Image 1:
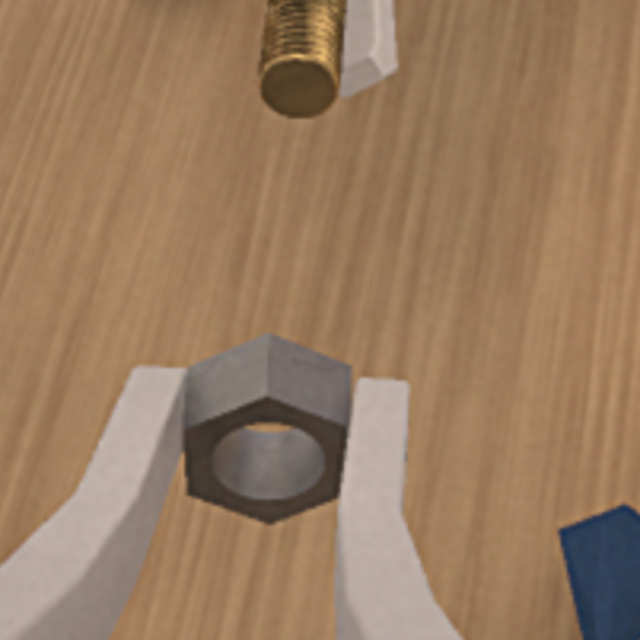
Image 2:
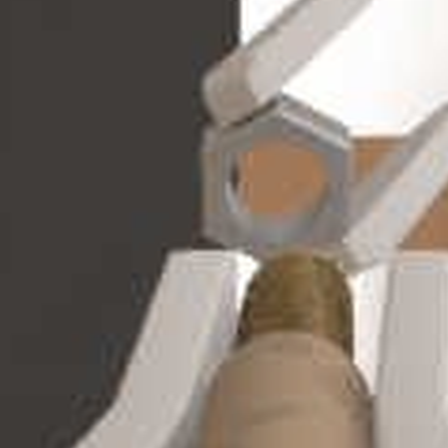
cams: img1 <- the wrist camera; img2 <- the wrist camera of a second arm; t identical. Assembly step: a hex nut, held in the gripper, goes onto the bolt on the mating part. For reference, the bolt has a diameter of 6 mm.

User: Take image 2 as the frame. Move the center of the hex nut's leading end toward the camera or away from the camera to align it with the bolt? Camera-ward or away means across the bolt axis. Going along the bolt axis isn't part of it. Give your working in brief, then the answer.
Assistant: Image 2: leading end at (277, 191), bolt at (297, 302)
Image 1: leading end at (270, 394), bolt at (298, 88)
Let g be the gap along the axis, d the offset away from image 2's camera, and s the offset to the right in image 2
s ≈ -1.8 mm
In image 2 it looks 6.8 mm out along the axis: 0.3 g - 0.95 d - 0.03 s = 6.8
In image 1 it looks 18.2 mm out along the axis: 0.62 g + 0.53 d - 0.58 s = 18.2
Solving: g = 26.6 mm, d = 1.3 mm
Answer: Toward

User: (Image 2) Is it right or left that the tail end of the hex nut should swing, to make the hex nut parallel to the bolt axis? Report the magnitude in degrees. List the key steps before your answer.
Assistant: Leading end at (277, 191)
10 mm back along its center line: (278, 148)
If it were straight, that would be at (282, 154)
The difference has a component of 5.1 px left
At about 14.58 px/mm, that's 5.1 / 14.58 = 0.3 mm
Its tail end leans asin(0.3 / 10) = 2° that way, so its leading end points right
Answer: Right, 2 deg
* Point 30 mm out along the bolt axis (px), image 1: (263, 413)
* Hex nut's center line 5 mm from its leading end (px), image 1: (268, 461)
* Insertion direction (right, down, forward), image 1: [0.02, -0.58, 0.82]
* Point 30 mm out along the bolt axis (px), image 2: (309, 162)
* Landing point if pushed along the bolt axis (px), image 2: (260, 322)
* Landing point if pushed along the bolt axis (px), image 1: (300, 113)
